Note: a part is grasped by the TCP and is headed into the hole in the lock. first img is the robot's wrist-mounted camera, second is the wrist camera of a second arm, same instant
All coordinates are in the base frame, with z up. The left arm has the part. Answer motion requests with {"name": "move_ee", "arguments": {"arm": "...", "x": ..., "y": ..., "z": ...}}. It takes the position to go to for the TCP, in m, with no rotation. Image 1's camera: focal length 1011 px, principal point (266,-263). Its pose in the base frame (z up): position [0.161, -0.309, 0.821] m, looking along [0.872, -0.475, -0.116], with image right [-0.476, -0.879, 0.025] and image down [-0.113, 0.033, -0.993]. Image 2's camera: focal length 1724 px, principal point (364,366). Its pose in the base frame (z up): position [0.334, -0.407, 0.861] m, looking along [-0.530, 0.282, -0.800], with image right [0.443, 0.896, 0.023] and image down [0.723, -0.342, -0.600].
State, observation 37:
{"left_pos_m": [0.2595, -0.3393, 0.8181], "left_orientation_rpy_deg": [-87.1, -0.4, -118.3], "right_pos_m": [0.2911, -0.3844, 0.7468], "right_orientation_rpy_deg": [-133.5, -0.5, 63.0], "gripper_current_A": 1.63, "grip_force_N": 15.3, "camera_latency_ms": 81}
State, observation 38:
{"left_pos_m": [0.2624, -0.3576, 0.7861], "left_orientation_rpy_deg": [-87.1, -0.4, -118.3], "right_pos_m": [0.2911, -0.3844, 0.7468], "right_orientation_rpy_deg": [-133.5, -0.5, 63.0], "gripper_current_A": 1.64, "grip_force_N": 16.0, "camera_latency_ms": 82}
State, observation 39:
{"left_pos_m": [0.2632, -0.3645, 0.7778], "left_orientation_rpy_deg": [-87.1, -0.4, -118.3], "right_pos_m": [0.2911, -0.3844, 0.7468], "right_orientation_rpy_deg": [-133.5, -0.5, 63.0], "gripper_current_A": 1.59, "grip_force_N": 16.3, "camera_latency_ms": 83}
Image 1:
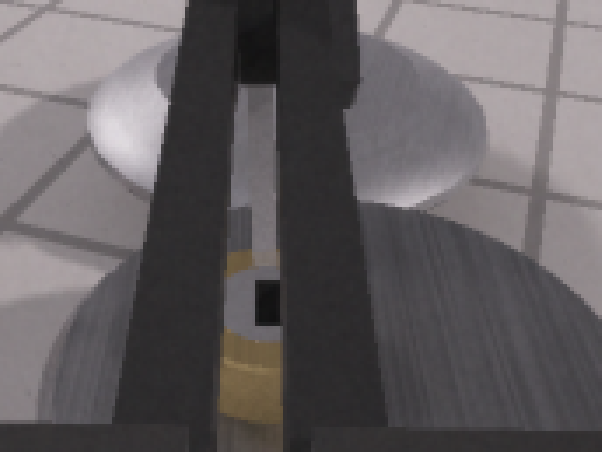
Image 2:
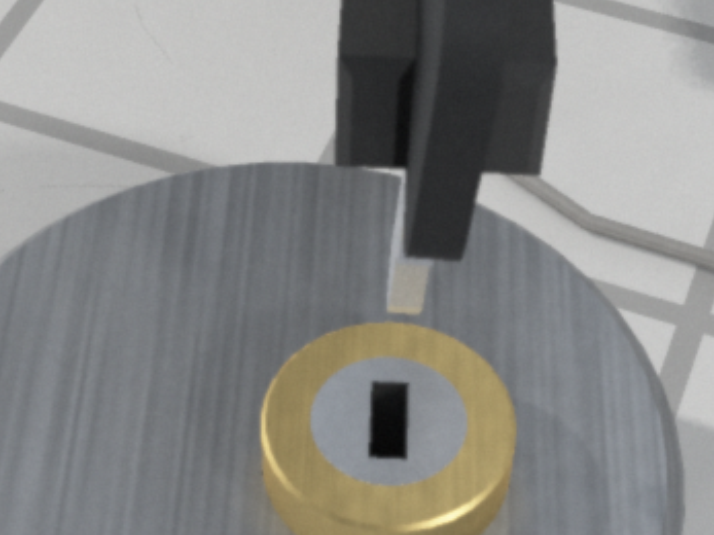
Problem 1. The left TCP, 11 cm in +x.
{"name": "move_ee", "arguments": {"arm": "left", "x": 0.3732, "y": -0.3645, "z": 0.7778}}
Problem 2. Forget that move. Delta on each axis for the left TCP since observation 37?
[0.0037, -0.0252, -0.0403]
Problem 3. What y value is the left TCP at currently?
-0.3645 m
